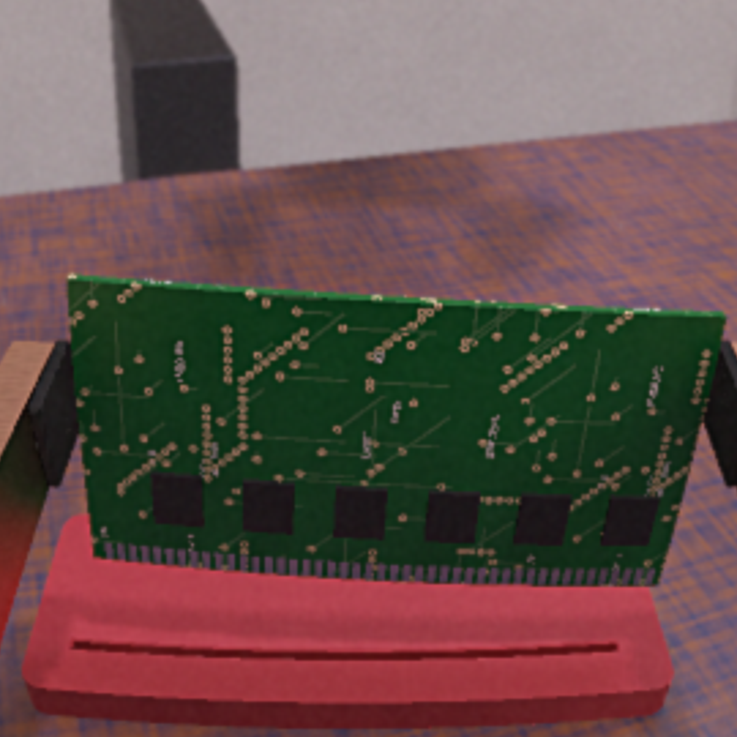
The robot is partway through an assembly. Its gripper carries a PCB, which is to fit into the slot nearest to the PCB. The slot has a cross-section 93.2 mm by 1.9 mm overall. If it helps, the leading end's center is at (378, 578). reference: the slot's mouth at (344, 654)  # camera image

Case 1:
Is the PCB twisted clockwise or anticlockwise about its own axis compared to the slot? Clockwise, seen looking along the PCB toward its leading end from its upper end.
Clockwise
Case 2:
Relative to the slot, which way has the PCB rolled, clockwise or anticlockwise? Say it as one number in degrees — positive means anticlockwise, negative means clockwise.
-2.1
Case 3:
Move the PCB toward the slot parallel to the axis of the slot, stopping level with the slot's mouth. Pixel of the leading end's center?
(376, 638)
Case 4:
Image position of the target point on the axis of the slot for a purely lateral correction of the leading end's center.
(344, 595)
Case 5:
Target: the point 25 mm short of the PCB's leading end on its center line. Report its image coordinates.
(388, 456)
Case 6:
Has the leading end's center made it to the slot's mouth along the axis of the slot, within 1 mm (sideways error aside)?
No
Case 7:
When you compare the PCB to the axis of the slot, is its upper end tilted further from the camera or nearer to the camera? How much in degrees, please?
3.4° further
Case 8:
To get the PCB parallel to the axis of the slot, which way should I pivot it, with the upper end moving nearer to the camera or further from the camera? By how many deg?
3.4° nearer
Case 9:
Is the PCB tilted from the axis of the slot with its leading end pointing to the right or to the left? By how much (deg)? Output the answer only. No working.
2.2° left
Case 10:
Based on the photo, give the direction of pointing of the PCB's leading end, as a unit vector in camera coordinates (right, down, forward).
[-0.07, 0.93, 0.37]
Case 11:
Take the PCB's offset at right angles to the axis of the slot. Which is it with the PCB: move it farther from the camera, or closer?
Move it closer to the camera, 3.9 mm.
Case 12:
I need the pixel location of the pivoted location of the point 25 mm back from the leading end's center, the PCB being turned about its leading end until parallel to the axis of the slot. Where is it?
(381, 461)
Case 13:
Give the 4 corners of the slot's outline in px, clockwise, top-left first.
(84, 640), (604, 642), (606, 650), (82, 648)
